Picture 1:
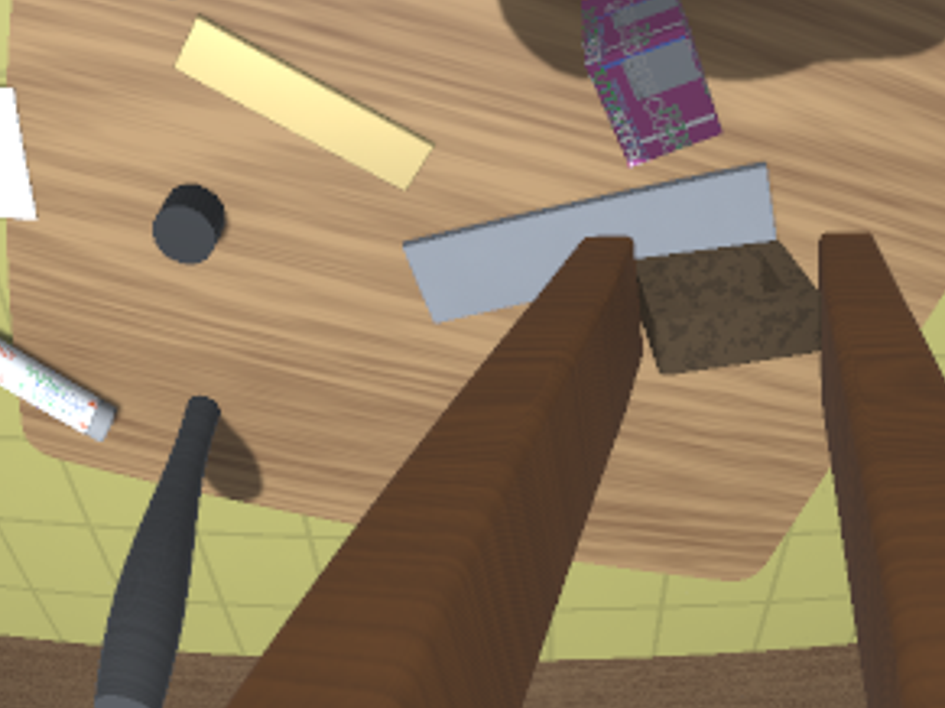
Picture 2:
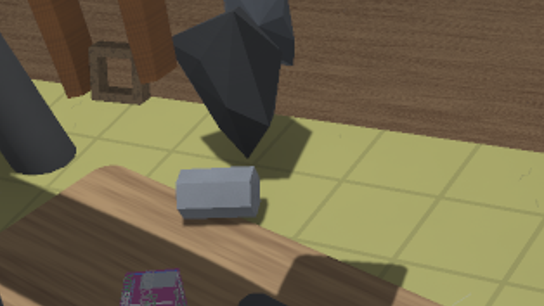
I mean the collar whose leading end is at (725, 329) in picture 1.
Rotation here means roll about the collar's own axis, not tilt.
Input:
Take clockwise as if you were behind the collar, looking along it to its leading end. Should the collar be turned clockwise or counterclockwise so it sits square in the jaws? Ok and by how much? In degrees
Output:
16° clockwise
